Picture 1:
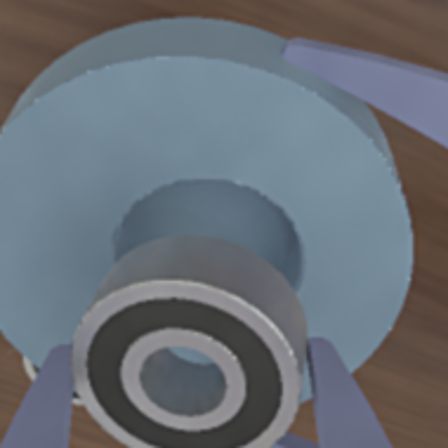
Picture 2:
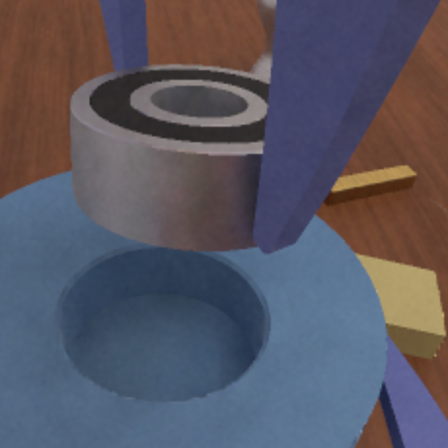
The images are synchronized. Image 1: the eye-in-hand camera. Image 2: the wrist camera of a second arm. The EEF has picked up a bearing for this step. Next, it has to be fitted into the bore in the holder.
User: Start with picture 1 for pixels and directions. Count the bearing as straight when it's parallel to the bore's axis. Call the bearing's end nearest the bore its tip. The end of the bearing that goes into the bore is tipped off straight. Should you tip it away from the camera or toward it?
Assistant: toward
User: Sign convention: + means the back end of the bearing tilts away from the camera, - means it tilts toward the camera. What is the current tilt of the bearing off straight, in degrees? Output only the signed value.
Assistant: -5
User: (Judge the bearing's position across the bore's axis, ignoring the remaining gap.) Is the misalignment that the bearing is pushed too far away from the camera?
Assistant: No
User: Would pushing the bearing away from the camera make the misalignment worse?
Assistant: No
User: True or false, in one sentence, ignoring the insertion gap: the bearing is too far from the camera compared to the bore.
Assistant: False, it is not too far from the camera.
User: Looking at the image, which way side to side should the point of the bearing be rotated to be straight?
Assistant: Left
